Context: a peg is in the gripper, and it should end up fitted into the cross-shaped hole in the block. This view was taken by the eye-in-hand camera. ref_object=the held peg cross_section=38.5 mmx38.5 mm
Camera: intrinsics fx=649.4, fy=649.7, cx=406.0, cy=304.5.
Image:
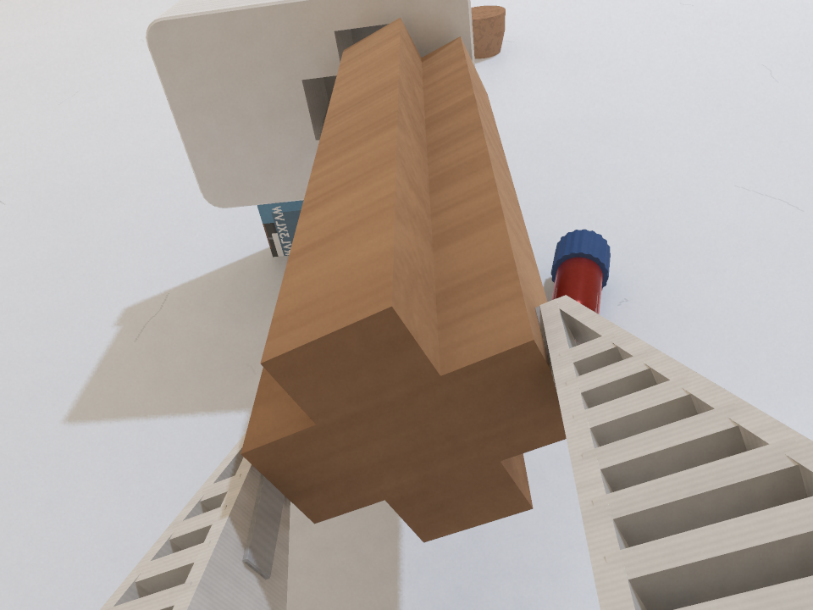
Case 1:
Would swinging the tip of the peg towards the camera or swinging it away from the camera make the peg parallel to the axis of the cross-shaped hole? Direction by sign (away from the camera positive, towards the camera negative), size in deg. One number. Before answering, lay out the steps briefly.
If it were straight, the peg would be seen about 20° from end-on
It's seen about 20° from end-on
Its tail end leans 20 - 20 = 0°
So: 0
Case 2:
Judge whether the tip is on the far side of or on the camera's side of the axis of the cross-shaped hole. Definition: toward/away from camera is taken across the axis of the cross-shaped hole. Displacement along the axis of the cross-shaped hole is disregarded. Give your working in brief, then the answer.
Tip at (408, 101), cross-shaped hole at (379, 102)
Gap along the axis ≈ 2.7 mm
Pushed straight in, it lands at (408, 97)
Its miss has a component of 9.2 px towards the camera
Scale that way ≈ 3.65 px/mm
Offset = 9.2 / 3.65 = 2.5 mm
So: Camera's side
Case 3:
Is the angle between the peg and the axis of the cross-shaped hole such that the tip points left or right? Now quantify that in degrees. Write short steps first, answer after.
Tip at (408, 101)
50 mm back along its center line: (408, 187)
If it were straight, that would be at (401, 189)
The difference has a component of 7.2 px right
At about 4.9 px/mm, that's 7.2 / 4.9 = 1.5 mm
Its tail end leans asin(1.5 / 50) = 2° that way, so its tip points left
So: 2 degrees left
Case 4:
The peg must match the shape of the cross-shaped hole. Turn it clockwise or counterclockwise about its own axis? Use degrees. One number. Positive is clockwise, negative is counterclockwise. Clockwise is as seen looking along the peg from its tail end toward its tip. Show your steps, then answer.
Across its tip, its midline runs from (346, 134) to (474, 65)
Matched to the cross-shaped hole, that would run from (336, 110) to (480, 91)
So it's rolled about 21° counterclockwise
So: 21
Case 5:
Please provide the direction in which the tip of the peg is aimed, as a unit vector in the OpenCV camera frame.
[0.00, -0.60, 0.80]
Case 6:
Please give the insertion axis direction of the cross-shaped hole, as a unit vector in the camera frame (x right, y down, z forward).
[0.03, -0.61, 0.79]
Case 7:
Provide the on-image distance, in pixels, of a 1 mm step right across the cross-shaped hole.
3.7
